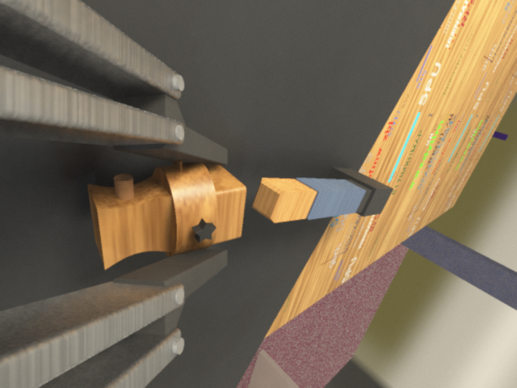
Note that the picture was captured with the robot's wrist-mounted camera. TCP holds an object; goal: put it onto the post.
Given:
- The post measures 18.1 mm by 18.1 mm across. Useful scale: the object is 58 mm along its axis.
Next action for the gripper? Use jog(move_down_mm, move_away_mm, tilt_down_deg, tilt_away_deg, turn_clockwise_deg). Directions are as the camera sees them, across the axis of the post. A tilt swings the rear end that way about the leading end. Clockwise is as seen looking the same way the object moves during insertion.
jog(0.8, -1.7, -8, -17, 1)
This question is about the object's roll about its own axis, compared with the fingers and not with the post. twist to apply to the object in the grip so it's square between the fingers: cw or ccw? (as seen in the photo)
ccw
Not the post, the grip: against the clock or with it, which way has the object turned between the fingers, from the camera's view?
with
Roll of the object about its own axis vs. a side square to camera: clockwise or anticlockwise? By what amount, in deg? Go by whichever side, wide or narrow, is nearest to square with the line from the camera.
clockwise, 33 deg
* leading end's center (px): (229, 200)
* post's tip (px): (265, 200)
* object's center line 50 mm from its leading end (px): (118, 222)
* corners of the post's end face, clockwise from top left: (261, 182), (279, 194), (270, 218), (252, 205)
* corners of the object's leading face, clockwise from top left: (218, 163), (247, 187), (241, 238), (215, 210)
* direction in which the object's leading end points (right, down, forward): [0.83, -0.16, 0.53]
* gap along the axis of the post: 25.2 mm
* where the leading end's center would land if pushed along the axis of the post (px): (263, 198)
